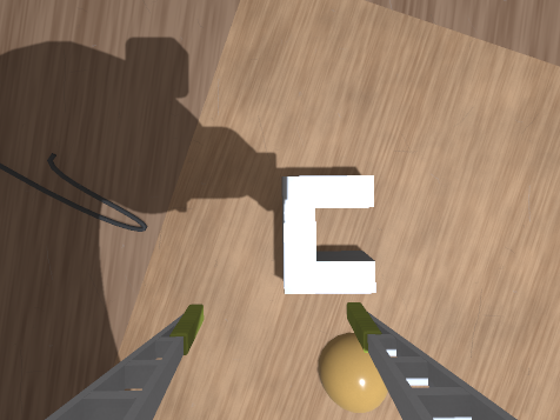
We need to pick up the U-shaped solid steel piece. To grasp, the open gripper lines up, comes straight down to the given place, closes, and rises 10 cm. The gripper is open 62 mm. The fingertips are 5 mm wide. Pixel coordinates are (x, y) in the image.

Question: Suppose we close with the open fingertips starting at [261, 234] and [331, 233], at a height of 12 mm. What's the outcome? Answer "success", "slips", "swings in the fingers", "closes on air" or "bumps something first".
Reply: success
